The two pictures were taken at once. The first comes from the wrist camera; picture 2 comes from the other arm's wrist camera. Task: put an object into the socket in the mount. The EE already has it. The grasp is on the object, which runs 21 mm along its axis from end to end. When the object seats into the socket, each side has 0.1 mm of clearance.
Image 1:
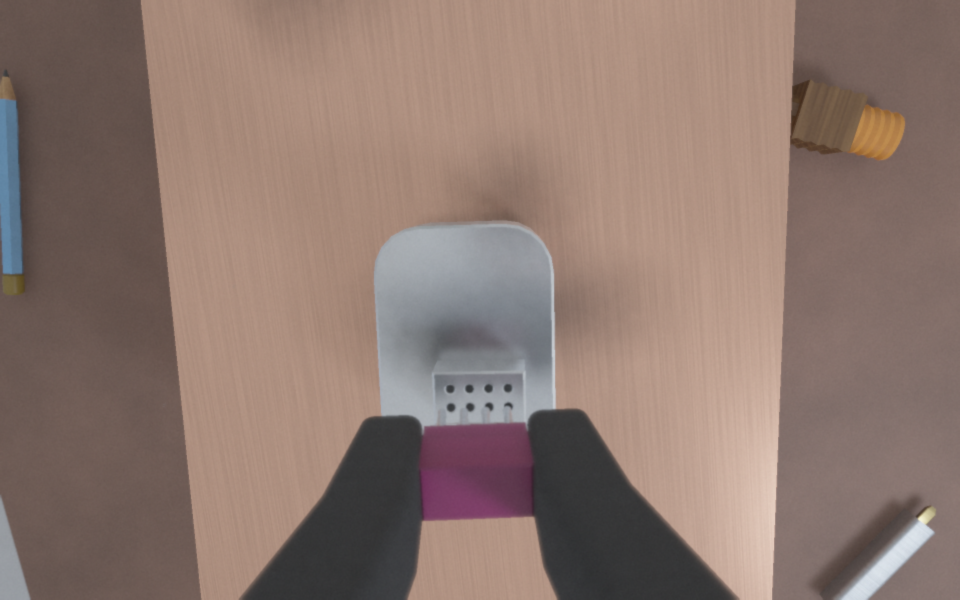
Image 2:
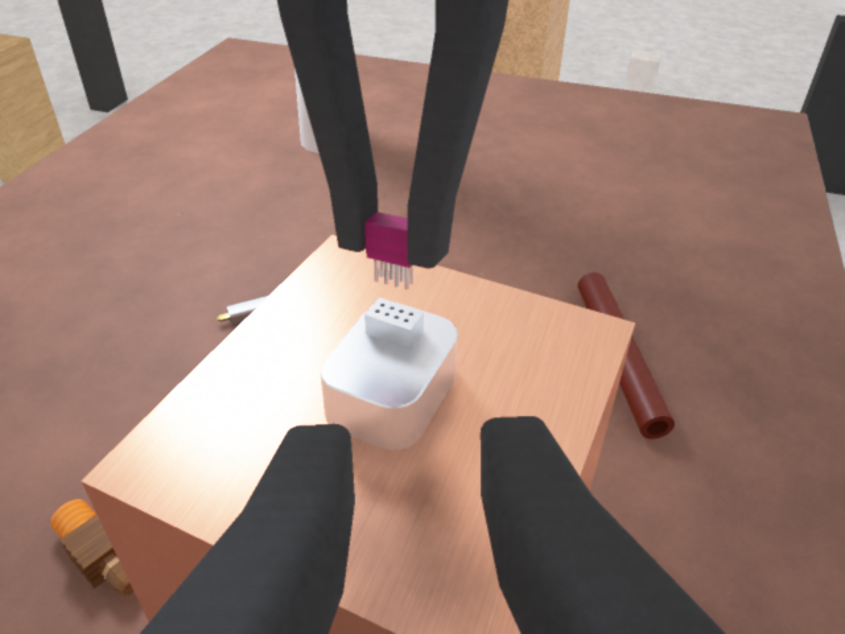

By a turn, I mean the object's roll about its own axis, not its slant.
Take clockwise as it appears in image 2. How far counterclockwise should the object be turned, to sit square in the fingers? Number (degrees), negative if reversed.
0
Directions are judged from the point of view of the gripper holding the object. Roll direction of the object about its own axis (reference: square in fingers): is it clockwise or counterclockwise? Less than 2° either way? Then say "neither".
neither
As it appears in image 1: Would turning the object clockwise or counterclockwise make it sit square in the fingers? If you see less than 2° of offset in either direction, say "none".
none
